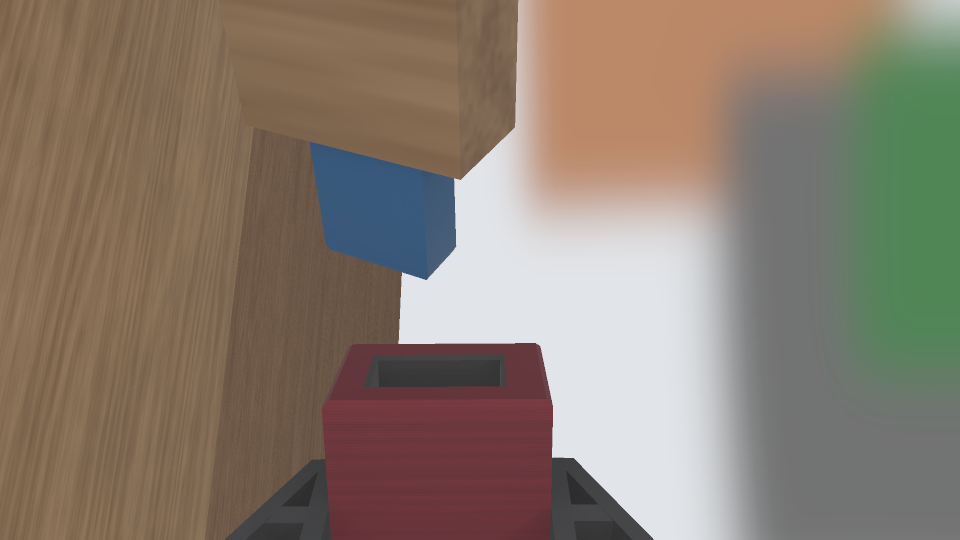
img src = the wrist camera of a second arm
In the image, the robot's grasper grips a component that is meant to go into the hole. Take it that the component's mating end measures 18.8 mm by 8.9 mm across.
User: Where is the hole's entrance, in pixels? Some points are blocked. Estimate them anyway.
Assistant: (437, 369)

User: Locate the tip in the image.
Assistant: (391, 250)

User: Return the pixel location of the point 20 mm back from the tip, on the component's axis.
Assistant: (380, 136)

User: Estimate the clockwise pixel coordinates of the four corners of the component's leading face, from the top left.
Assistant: (329, 249), (359, 223), (453, 251), (426, 280)

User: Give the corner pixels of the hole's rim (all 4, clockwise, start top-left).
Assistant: (377, 356), (499, 355), (501, 384), (368, 385)

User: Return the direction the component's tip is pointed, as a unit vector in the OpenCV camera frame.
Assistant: [0.01, 0.80, 0.60]

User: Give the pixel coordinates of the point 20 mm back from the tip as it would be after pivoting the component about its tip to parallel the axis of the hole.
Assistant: (386, 123)

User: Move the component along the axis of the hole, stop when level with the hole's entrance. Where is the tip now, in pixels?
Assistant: (396, 370)

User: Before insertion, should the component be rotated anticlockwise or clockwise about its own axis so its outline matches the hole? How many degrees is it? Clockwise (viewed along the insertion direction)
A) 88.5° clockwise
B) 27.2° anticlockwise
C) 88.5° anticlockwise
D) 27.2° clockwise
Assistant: B

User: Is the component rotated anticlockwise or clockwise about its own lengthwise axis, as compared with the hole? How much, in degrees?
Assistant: 27.2° clockwise

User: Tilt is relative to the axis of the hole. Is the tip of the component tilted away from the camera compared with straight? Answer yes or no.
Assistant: yes

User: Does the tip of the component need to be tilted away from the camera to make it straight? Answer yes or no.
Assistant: no

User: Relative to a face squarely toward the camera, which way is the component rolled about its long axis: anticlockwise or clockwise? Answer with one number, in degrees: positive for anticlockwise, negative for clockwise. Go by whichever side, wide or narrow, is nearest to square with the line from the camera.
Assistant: -35.5

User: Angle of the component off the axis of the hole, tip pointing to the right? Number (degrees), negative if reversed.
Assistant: 1.9
